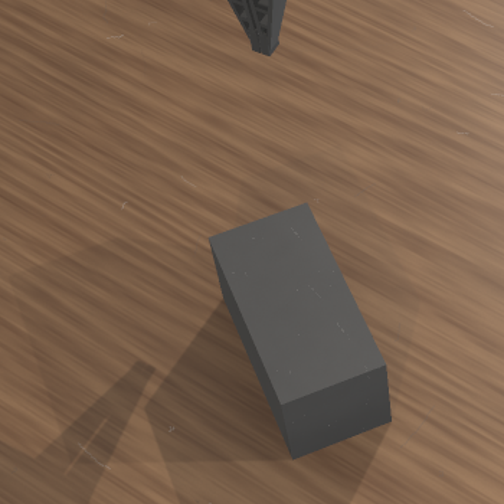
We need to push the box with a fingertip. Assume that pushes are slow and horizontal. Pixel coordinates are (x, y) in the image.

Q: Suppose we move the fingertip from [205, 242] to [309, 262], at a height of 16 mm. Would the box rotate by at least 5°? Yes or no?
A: Yes
